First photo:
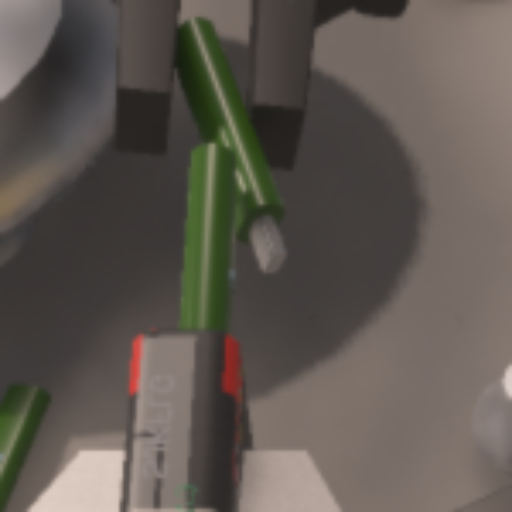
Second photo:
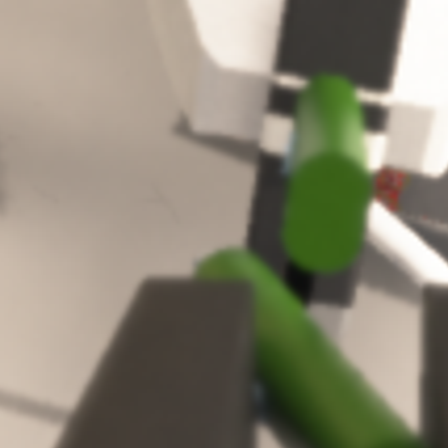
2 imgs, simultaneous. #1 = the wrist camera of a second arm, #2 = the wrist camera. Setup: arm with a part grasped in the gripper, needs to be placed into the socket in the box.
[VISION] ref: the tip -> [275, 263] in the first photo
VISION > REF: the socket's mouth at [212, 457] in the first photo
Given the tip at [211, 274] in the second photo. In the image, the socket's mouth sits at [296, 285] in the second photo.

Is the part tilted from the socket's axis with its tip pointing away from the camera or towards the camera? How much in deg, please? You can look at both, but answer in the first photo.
towards, 2°

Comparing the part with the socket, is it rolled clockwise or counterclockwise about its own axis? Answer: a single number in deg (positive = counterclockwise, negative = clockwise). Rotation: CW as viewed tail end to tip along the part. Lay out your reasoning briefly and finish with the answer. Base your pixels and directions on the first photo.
Across its tip, its midline runs from [267, 263] to [282, 263]
Matched to the socket, that would run from [266, 265] to [283, 261]
So it's rolled about 24° counterclockwise
So: 24

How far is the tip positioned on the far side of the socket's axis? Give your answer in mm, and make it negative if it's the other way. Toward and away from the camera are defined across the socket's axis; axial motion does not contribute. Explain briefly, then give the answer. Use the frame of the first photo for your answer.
The first photo: tip at [275, 263], socket at [212, 457]
The second photo: tip at [211, 274], socket at [296, 285]
Let g be the gap along the axis, d the offset away from the first photo's camera, and s the offset to the right in the first photo
s ≈ 6.9 mm
In the first photo it looks 24.8 mm out along the axis: 0.92 g - 0.4 d + 0.01 s = 24.8
In the second photo it looks -0.5 mm out along the axis: 0.28 g + 0.96 d - 0.04 s = -0.5
Solving: g = 23.8 mm, d = -7.2 mm
So: -7.2

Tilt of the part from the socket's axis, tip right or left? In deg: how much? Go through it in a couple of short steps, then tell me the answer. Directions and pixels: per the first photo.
Tip at [275, 263]
30 mm back along its center line: [209, 89]
If it were straight, that would be at [279, 79]
The difference has a component of 69.6 px left
At about 7.27 px/mm, that's 69.6 / 7.27 = 9.6 mm
Its tail end leans asin(9.6 / 30) = 19° that way, so its tip points right
So: right, 19°
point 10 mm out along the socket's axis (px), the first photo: [216, 384]
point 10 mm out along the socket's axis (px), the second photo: [295, 318]
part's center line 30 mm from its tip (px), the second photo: [340, 437]
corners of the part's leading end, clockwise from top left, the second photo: [190, 255], [218, 246], [231, 293], [204, 302]
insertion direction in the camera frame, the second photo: [-0.05, -0.37, 0.93]
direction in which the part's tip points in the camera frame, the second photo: [-0.36, -0.41, 0.84]
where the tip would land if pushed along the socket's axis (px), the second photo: [228, 201]
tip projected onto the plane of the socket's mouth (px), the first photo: [270, 434]

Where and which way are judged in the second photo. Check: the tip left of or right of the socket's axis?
left

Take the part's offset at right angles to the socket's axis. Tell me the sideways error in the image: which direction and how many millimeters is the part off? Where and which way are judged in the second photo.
Left, 6.0 mm
